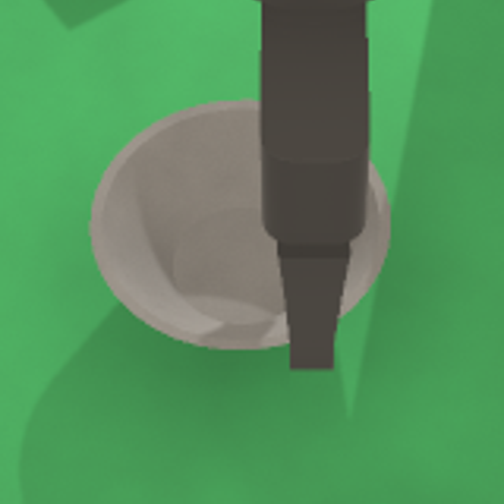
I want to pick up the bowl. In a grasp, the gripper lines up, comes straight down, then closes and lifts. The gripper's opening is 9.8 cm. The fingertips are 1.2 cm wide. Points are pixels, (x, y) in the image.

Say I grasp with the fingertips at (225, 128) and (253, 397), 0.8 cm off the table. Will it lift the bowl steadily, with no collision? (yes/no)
yes
